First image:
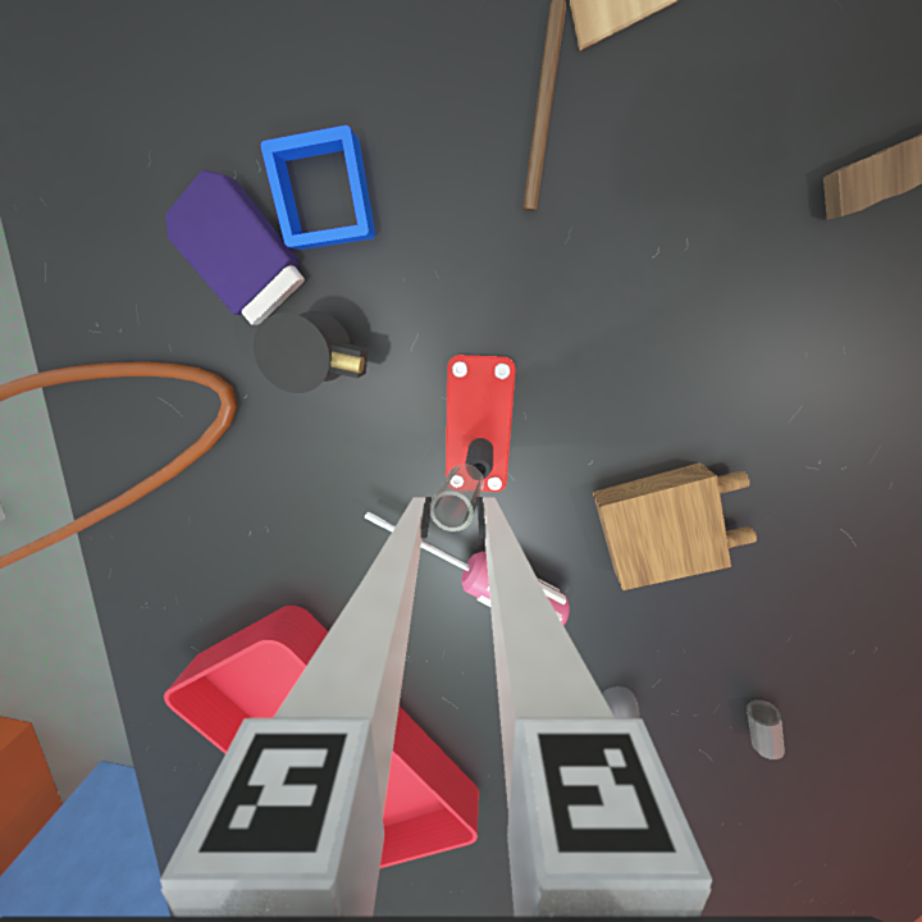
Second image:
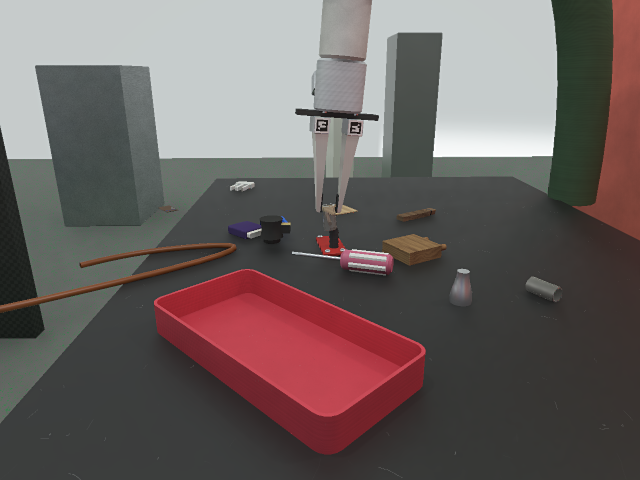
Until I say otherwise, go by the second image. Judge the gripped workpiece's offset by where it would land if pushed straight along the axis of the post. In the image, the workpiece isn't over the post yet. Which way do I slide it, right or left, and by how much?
Right, 4 mm
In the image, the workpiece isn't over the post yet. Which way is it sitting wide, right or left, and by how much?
Left, 4 mm
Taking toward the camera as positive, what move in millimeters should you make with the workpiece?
-6 mm
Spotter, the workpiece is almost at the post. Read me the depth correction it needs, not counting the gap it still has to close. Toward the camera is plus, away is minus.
-6 mm
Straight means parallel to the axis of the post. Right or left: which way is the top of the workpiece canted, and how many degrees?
Left, 6 degrees
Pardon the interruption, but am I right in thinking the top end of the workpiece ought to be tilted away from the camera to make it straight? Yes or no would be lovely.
No
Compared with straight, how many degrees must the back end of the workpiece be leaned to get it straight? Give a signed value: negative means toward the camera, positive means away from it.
-2°
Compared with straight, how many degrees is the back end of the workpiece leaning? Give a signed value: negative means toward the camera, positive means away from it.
+2°
